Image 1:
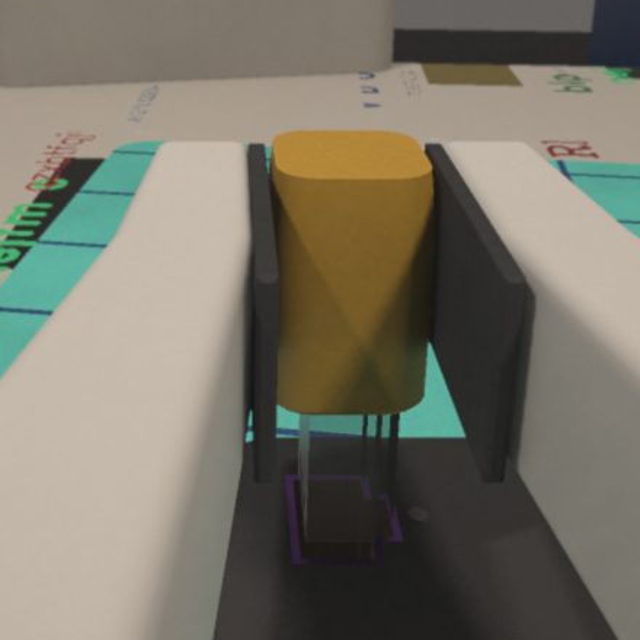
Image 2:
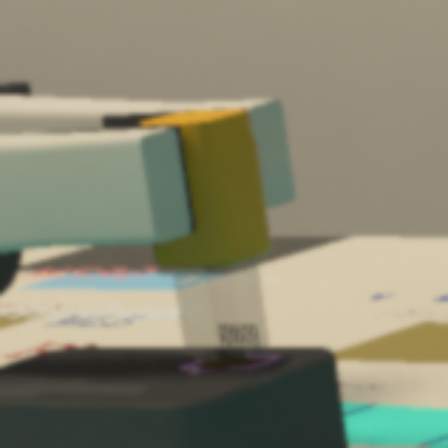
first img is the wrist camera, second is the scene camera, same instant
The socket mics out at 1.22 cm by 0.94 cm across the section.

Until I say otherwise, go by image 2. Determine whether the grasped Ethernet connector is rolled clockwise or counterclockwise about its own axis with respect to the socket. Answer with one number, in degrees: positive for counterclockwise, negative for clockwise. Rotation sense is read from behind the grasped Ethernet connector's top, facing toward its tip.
0
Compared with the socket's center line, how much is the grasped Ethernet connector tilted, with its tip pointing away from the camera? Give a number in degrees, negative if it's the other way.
0
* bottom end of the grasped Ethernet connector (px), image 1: (334, 505)
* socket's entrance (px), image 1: (332, 517)
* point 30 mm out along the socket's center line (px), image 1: (343, 243)
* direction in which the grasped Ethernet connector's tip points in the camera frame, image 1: [0.00, 0.95, 0.32]
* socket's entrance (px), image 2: (230, 362)
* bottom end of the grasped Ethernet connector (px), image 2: (228, 353)
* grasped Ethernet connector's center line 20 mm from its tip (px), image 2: (209, 227)
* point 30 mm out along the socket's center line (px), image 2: (202, 172)
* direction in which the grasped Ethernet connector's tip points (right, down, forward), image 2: [0.11, 0.97, 0.24]
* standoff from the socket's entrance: 1.5 mm
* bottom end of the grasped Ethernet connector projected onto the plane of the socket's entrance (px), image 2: (229, 363)
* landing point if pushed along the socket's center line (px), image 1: (334, 518)
